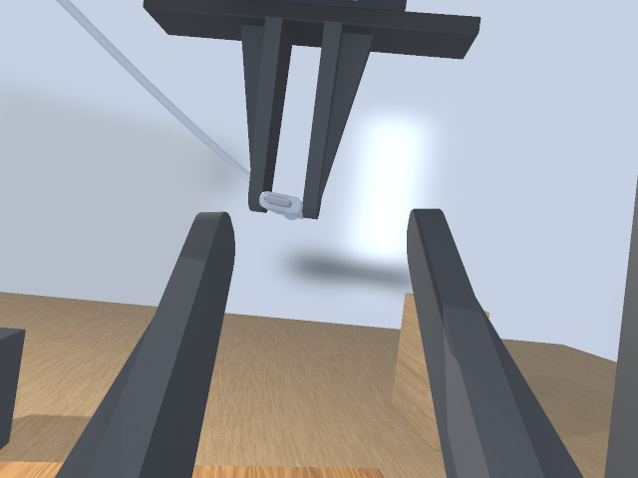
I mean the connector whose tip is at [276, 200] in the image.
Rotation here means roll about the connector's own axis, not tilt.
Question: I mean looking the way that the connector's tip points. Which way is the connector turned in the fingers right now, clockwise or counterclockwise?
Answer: Counterclockwise
